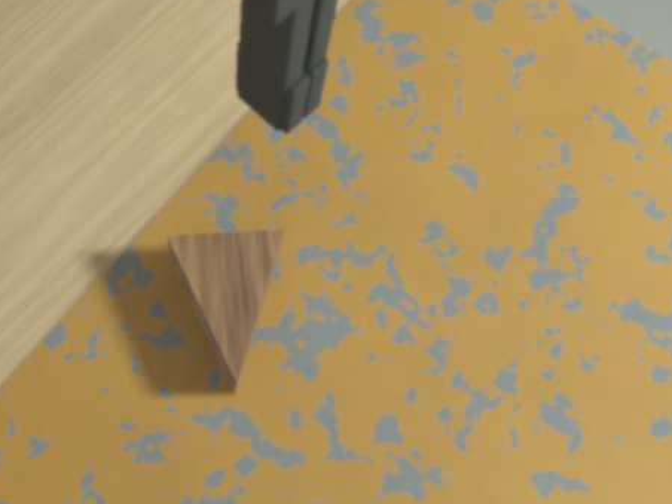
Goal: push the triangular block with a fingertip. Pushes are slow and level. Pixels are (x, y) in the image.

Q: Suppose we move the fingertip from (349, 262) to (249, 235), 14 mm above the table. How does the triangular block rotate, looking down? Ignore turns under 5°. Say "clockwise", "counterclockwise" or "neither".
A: counterclockwise
